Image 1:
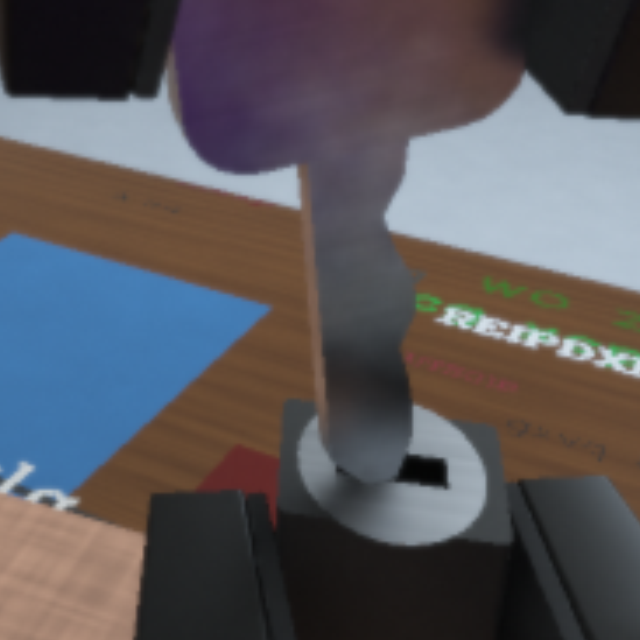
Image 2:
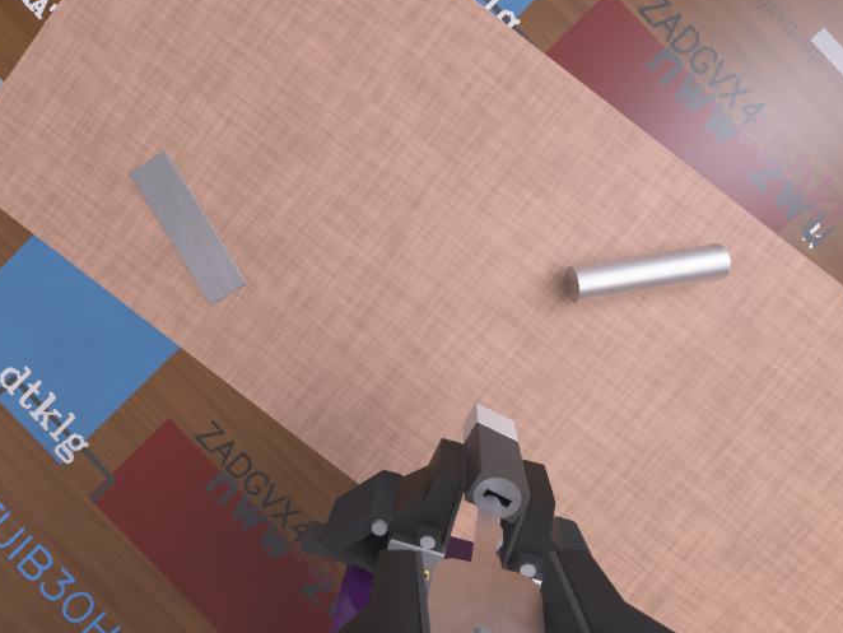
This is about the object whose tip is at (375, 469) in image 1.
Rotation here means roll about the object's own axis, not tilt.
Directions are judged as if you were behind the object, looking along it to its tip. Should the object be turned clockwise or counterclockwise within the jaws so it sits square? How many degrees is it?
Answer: Counterclockwise, 1.0 deg

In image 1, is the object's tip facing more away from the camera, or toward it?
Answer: Away

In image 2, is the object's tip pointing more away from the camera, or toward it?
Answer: Away
